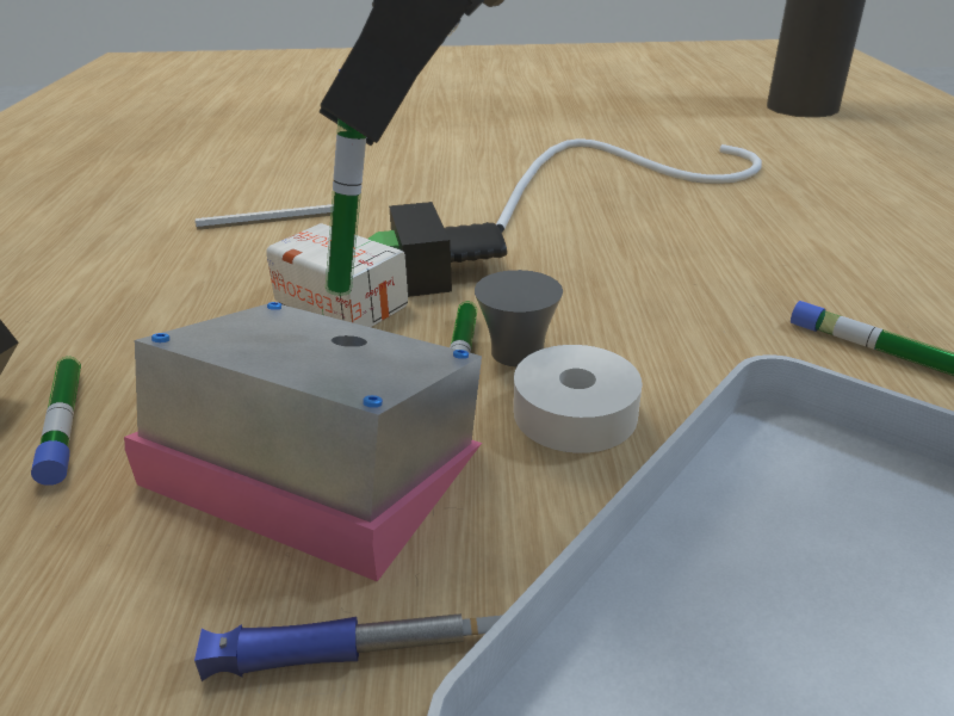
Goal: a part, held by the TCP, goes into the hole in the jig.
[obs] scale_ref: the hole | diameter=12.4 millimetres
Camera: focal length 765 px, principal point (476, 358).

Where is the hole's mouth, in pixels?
(349, 341)

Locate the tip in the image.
(338, 290)

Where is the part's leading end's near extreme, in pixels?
(337, 295)

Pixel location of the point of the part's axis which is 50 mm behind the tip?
(350, 142)

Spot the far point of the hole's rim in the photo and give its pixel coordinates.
(349, 335)

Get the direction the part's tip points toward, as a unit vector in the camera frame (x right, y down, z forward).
[-0.16, 0.87, 0.46]

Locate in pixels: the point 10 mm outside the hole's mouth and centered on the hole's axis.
(350, 313)

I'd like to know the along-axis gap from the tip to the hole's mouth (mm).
17.8 mm

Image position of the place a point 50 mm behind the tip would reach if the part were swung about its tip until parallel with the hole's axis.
(346, 138)

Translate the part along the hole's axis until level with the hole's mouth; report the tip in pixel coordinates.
(335, 340)

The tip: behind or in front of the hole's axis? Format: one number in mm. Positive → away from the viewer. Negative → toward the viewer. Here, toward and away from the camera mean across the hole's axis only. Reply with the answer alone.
-0.3

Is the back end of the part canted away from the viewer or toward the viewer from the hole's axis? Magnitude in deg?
Toward, 10 deg

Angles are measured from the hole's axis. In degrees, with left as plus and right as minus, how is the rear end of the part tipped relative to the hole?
-2°
